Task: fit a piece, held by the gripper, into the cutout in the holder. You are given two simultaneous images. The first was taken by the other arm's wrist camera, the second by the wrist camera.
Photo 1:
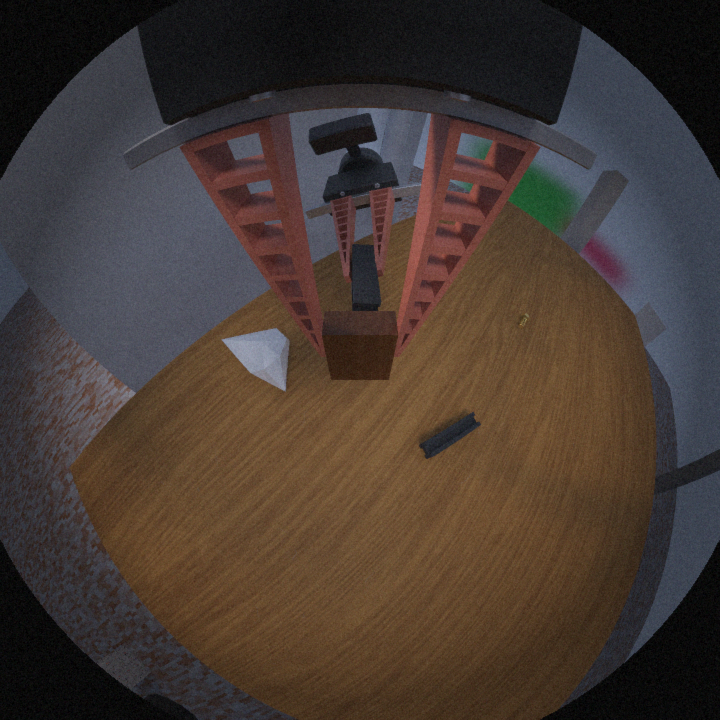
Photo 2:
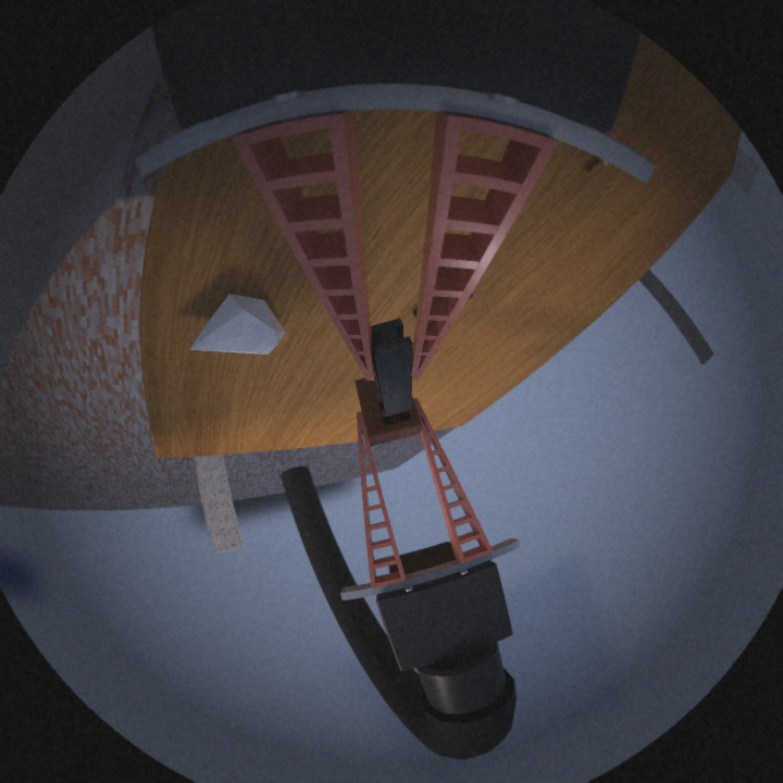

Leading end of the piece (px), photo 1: [366, 311]
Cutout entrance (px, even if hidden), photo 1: [366, 328]
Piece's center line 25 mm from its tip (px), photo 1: [364, 283]
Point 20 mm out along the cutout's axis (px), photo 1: [366, 301]
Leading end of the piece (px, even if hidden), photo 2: [395, 402]
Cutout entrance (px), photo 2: [395, 409]
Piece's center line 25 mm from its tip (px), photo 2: [393, 380]
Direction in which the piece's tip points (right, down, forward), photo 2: [0.05, 0.48, 0.87]
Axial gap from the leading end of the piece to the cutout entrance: 11 mm
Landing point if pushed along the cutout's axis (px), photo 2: [395, 410]
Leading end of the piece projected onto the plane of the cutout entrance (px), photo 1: [366, 327]

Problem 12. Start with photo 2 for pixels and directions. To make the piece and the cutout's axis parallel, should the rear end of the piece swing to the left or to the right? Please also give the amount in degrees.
2° right

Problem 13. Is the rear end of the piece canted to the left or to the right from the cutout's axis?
Left

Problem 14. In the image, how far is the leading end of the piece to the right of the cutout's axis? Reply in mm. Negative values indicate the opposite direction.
0

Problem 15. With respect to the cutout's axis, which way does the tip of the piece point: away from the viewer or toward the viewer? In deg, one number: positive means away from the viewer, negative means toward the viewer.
-1

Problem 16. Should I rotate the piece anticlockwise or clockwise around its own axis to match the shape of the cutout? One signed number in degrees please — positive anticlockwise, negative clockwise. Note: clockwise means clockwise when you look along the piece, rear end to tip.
-4

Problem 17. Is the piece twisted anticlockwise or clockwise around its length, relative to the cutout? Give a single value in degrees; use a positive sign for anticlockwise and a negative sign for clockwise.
4

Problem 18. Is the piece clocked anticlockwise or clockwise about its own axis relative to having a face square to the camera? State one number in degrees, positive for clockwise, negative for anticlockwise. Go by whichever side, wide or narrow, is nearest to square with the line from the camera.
-14

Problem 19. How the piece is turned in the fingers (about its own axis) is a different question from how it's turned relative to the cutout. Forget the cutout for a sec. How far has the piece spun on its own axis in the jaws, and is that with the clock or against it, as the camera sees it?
19 degrees against the clock

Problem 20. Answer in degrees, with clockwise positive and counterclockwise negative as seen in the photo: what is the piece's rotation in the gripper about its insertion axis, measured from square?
-19°

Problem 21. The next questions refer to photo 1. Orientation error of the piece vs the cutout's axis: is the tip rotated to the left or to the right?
Right

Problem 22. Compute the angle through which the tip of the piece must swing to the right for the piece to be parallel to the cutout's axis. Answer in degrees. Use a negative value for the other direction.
-2
